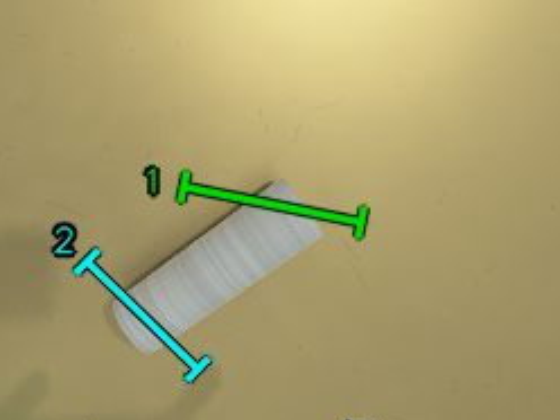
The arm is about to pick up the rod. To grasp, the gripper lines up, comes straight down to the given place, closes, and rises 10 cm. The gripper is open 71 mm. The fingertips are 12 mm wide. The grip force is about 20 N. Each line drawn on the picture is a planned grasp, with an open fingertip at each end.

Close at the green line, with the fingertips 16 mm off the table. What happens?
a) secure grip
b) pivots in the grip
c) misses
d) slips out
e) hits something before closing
d
